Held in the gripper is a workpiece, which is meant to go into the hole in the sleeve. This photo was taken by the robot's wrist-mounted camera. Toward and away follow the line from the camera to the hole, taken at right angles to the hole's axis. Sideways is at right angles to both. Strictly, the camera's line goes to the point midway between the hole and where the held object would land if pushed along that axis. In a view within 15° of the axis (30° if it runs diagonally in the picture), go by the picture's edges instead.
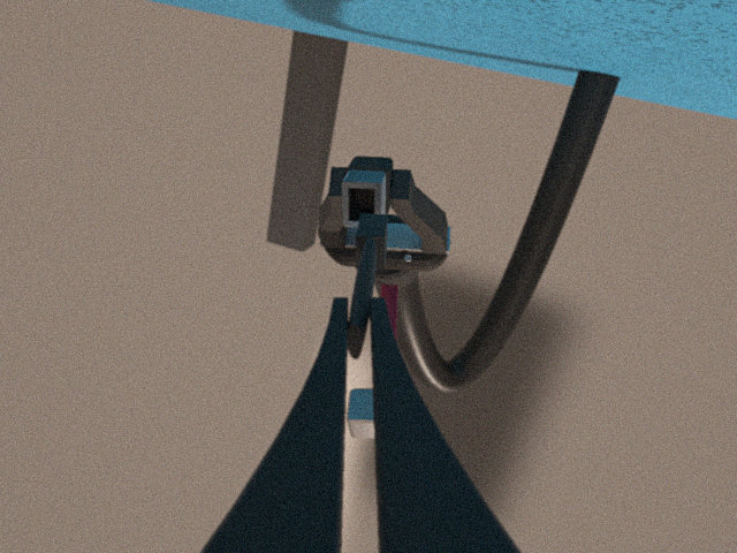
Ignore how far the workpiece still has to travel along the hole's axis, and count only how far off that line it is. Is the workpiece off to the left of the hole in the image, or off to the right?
It's off to the right.
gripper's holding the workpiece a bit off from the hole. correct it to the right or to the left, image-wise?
to the left
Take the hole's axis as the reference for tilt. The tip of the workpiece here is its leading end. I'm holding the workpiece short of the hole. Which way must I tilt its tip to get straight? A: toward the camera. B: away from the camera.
B
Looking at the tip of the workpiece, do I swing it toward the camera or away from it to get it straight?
Away
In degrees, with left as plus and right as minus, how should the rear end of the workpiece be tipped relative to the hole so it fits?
+4°
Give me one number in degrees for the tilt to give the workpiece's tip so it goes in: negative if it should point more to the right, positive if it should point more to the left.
-4°
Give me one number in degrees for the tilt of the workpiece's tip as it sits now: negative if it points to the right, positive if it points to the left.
+4°
